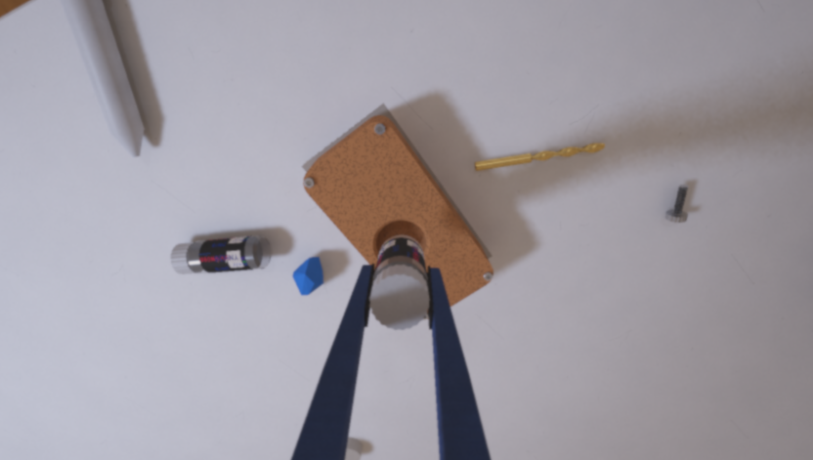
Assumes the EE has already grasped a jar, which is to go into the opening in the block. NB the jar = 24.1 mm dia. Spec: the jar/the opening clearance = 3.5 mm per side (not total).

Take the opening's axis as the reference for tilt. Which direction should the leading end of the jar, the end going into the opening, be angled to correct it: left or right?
left

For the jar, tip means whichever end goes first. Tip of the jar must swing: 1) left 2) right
1

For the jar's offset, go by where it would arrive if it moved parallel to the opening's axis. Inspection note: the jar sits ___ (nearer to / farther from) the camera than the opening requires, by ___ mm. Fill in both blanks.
Nearer to, 6.0 mm

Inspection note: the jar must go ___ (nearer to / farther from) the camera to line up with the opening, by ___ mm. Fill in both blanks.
Farther from, 6.0 mm

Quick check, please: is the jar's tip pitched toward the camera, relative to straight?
No

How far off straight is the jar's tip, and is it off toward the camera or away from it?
11°, away from the camera

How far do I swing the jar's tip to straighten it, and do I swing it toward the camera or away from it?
11°, toward the camera
